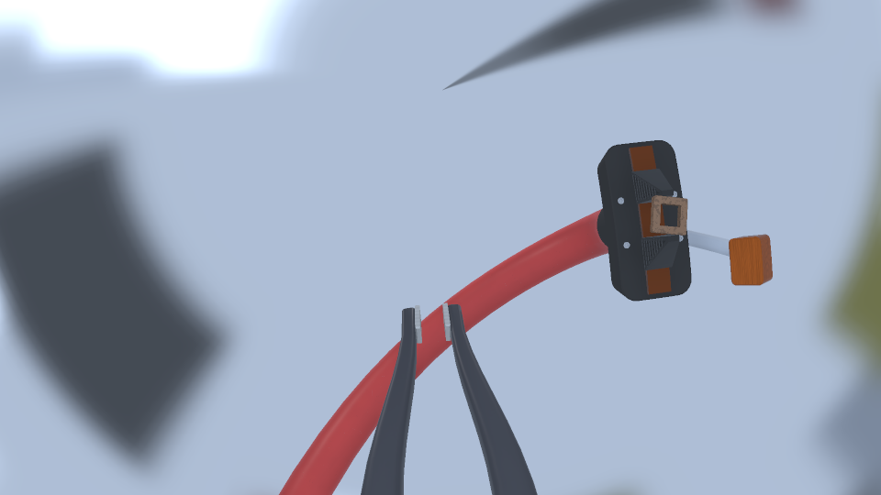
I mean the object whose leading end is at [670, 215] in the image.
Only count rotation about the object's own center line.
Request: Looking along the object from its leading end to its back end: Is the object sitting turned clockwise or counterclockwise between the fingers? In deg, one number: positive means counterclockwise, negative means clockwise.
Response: -12
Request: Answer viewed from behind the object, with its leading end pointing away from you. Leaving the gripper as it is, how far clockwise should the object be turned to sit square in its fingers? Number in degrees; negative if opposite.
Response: 12
